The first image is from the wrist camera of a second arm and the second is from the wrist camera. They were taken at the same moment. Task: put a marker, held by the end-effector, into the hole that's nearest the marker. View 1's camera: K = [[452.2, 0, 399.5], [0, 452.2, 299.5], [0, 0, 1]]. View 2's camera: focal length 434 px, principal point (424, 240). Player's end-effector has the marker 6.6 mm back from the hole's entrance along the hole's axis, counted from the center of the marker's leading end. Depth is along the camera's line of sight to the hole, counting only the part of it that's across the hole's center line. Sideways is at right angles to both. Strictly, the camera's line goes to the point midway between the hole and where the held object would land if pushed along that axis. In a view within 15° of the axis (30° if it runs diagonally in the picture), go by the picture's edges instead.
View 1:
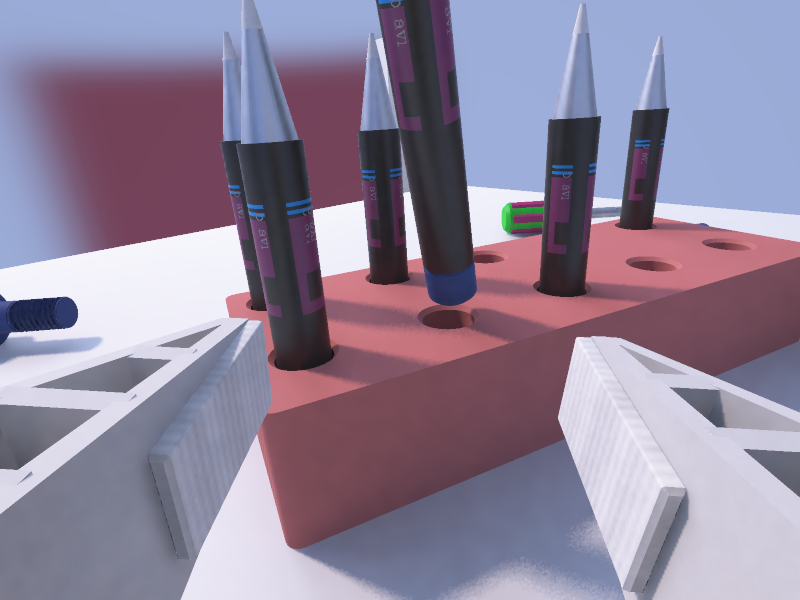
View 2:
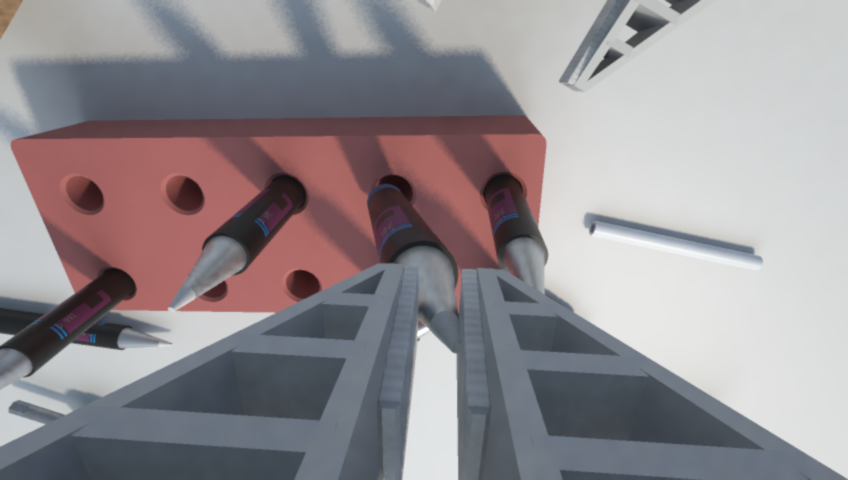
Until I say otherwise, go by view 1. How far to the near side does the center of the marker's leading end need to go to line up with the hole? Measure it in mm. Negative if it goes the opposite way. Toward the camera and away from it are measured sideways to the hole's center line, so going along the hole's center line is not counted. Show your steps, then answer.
View 1: leading end at (452, 292), hole at (448, 315)
View 2: leading end at (385, 202), hole at (393, 194)
Let g be the gap along the axis, d the offset away from view 1's camera, and s the offset to the right in view 1
s ≈ 1.4 mm
In view 1 it looks 6.7 mm out along the axis: 0.91 g + 0.41 d = 6.7
In view 2 it looks 3.8 mm out along the axis: 0.36 g + 0.92 d - 0.14 s = 3.8
Solving: g = 6.6 mm, d = 1.8 mm
Final answer: +1.8
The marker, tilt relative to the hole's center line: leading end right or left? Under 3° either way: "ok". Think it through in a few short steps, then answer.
Leading end at (452, 292)
50 mm back along its center line: (428, 117)
If it were straight, that would be at (448, 106)
The difference has a component of 19.7 px left
At about 4.23 px/mm, that's 19.7 / 4.23 = 4.7 mm
Its back end leans asin(4.7 / 50) = 5° that way, so its leading end points right
Final answer: right
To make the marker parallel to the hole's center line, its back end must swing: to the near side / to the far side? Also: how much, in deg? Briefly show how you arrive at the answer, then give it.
If it were straight, the marker would be seen about 69° from end-on
It's seen about 53° from end-on
Its back end leans 69 - 53 = 16° to the near side, so its leading end points to the far side
Final answer: far side, 16°
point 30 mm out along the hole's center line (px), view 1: (445, 213)
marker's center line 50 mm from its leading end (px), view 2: (399, 231)
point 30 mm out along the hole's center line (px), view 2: (382, 225)
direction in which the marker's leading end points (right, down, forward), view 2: [-0.16, -0.24, 0.96]
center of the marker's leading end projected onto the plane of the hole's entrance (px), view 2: (387, 196)
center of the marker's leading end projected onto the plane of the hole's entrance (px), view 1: (453, 313)
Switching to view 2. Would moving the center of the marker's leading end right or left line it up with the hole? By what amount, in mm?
right, 1.7 mm
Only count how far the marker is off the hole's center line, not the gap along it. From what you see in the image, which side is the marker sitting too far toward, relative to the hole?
The left
